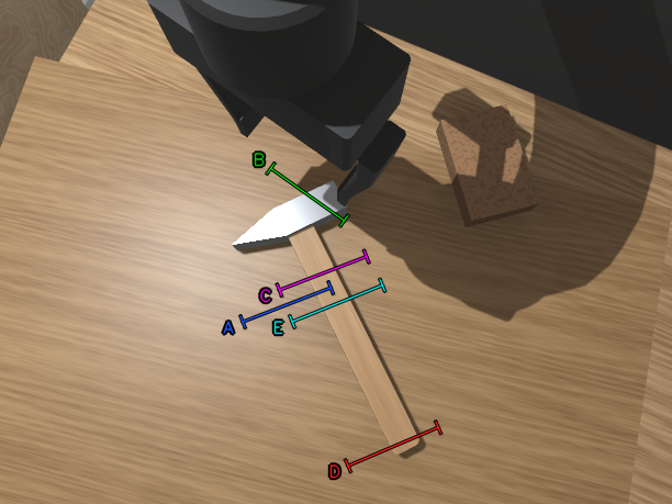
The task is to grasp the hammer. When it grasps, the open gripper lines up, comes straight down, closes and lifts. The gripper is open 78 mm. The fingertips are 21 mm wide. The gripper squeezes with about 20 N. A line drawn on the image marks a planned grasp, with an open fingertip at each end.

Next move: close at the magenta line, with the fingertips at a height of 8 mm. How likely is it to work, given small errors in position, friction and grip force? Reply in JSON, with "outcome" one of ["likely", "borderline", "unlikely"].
{"outcome": "likely"}
